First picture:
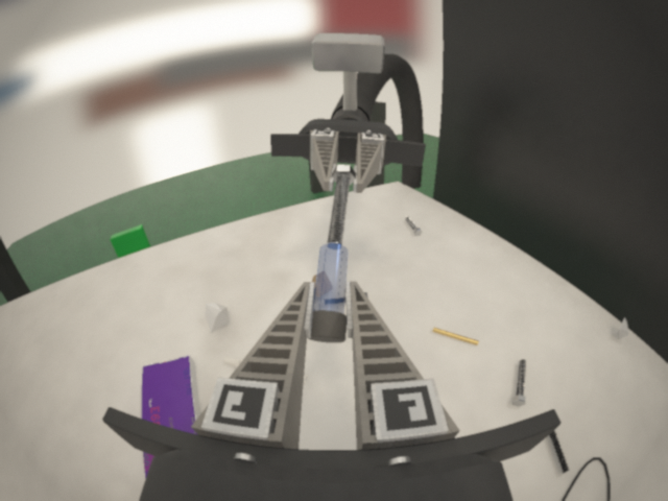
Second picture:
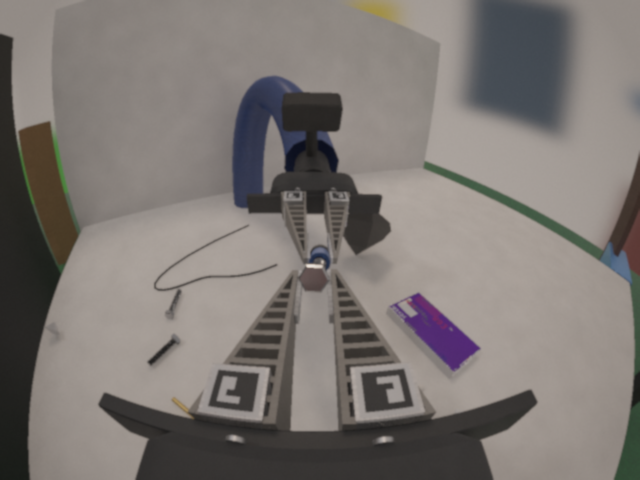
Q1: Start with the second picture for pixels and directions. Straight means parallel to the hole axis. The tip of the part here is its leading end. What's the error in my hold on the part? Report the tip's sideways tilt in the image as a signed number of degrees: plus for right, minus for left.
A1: 2°
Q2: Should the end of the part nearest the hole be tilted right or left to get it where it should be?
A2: left
